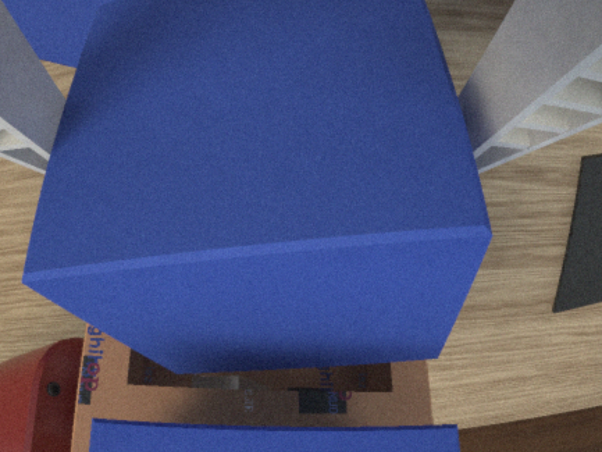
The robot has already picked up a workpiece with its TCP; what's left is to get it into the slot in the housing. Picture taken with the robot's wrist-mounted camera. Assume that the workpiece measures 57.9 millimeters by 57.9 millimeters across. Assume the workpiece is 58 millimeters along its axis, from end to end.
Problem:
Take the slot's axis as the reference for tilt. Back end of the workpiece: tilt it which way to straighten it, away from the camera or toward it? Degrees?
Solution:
Away from the camera, 9°

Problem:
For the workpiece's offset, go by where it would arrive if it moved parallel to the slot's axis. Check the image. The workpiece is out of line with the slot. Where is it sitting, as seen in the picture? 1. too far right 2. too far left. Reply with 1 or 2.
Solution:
1

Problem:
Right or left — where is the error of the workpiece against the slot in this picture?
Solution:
Right

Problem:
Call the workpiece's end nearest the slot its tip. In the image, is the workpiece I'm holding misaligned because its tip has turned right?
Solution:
Yes

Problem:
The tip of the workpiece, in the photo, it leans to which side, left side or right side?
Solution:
right
